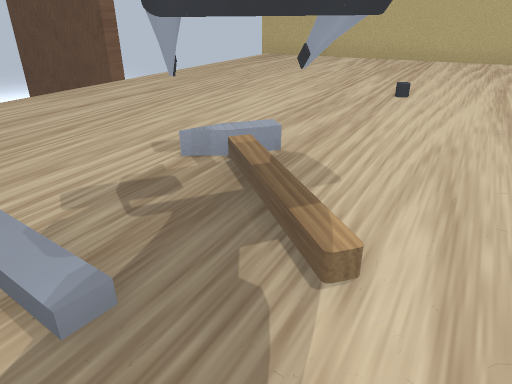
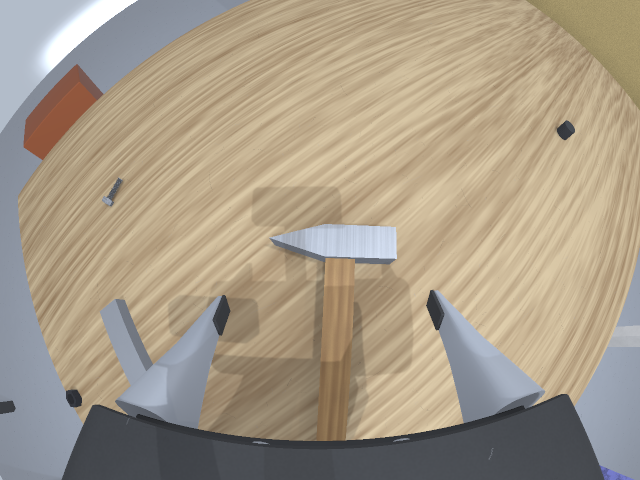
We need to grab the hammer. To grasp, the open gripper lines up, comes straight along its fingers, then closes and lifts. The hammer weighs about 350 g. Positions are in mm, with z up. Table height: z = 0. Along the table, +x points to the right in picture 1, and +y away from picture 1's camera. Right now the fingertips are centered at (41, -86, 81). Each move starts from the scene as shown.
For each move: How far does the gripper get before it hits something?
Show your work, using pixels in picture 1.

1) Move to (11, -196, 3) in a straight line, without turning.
Path of the gripper's tip: (239, 66) to (182, 232)
Height above the table: 81 mm to 3 mm
After 106 mm, a finger hits the hammer at (275, 181).
Answer: About 106 mm

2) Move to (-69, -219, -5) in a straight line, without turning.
Path of the gripper's tip: (239, 66) to (25, 271)
Height above the table: 81 mm to -5 mm
After 142 mm, a finger hits the solid steel bar at (1, 225).
Answer: About 142 mm
